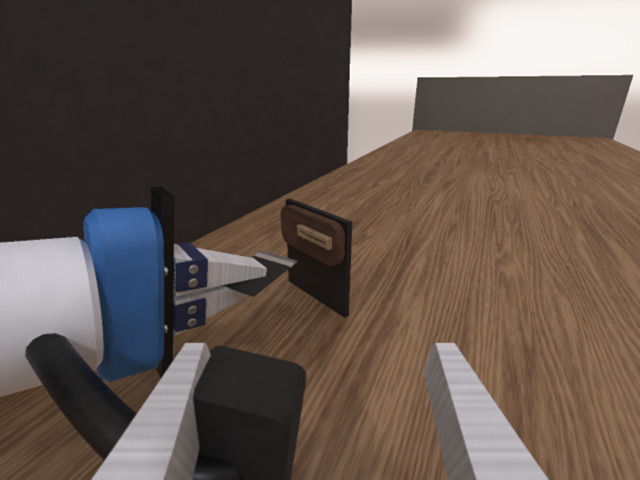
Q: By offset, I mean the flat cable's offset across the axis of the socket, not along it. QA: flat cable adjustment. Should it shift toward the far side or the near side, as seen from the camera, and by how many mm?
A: Near side, 6.0 mm

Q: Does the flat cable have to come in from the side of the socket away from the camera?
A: Yes

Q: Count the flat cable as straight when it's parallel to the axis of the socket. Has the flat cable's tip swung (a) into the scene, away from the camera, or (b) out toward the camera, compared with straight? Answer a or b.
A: a

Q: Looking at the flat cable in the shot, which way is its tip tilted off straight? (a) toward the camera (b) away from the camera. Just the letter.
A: b

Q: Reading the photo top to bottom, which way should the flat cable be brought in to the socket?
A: Toward the top

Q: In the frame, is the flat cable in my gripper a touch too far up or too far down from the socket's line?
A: down

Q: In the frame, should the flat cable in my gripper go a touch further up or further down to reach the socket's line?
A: up

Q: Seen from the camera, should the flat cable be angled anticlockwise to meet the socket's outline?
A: Yes

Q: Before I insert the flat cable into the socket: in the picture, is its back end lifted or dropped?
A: Dropped
